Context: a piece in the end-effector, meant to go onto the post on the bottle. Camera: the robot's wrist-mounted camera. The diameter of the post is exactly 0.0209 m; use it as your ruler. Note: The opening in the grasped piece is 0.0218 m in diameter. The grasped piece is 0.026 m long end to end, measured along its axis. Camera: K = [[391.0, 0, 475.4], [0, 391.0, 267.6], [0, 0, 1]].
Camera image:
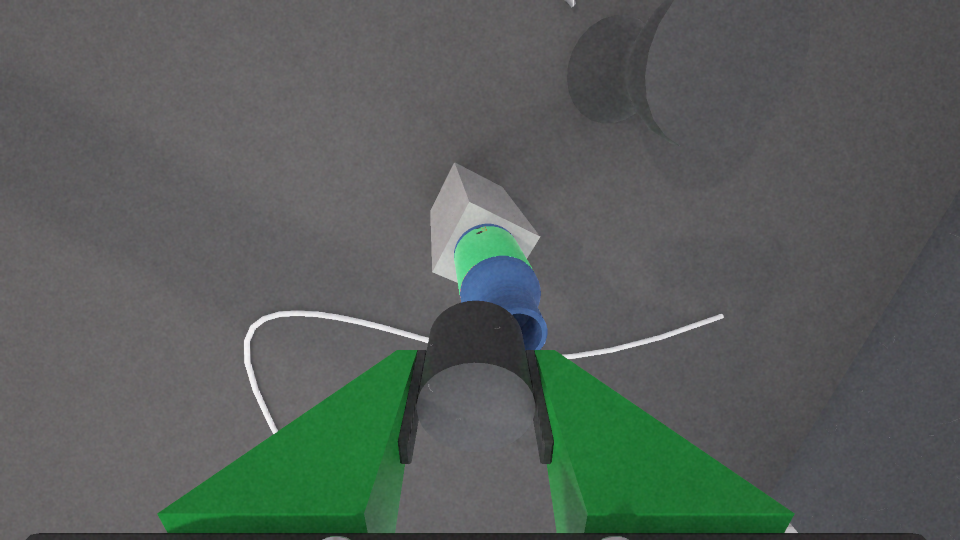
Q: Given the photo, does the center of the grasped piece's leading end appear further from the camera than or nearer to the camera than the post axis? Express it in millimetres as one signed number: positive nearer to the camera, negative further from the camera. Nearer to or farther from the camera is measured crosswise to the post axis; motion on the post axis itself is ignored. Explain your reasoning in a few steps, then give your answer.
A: Leading end at x=475, y=340, post at x=515, y=336
Gap along the axis ≈ 11.8 mm
Pushed straight on, it lands at x=471, y=317
Its miss has a component of 30.5 px nearer to the camera
Scale that way ≈ 2.69 px/mm
Offset = 30.5 / 2.69 = 11.3 mm
Answer: 11.3

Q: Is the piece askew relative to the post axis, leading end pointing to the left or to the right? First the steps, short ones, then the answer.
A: Leading end at x=475, y=340
20 mm back along its center line: x=475, y=392
If it were straight, that would be at x=485, y=391
The difference has a component of 9.8 px to the left
At about 4.35 px/mm, that's 9.8 / 4.35 = 2.3 mm
Its back end leans asin(2.3 / 20) = 7° that way, so its leading end points to the right
Answer: right

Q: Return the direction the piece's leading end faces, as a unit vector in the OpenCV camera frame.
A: [0.00, -0.43, 0.91]
